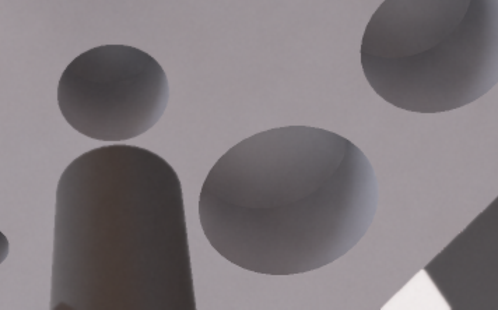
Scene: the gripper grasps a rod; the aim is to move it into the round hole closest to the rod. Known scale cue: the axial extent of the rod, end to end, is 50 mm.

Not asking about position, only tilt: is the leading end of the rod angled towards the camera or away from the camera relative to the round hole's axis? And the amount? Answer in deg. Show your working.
If it were straight, the rod would be seen about 38° from end-on
It's seen about 41° from end-on
Its rear end leans 41 - 38 = 3° away from the camera, so its leading end points towards the camera
Final answer: 3° towards
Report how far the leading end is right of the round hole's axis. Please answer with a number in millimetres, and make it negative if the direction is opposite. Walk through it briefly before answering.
Leading end at (119, 195), round hole at (113, 93)
Gap along the axis ≈ 33.2 mm
Pushed straight in, it lands at (108, 86)
Its miss has a component of 3.7 px left
Scale that way ≈ 5.08 px/mm
Offset = 3.7 / 5.08 = 0.7 mm
Final answer: -0.7
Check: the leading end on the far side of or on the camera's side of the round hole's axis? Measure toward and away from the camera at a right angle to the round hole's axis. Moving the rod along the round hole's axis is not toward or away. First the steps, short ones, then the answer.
Leading end at (119, 195), round hole at (113, 93)
Gap along the axis ≈ 33.2 mm
Pushed straight in, it lands at (108, 86)
Its miss has a component of 7.7 px towards the camera
Scale that way ≈ 4.39 px/mm
Offset = 7.7 / 4.39 = 1.8 mm
Final answer: camera's side
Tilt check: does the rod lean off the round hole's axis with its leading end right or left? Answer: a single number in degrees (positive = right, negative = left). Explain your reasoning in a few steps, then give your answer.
Leading end at (119, 195)
20 mm back along its center line: (122, 291)
If it were straight, that would be at (127, 285)
The difference has a component of 5.9 px left
At about 6.95 px/mm, that's 5.9 / 6.95 = 0.8 mm
Its rear end leans asin(0.8 / 20) = 2° that way, so its leading end points right
Final answer: 2
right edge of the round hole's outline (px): (169, 88)
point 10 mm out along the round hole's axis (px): (116, 122)
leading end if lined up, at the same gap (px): (124, 204)
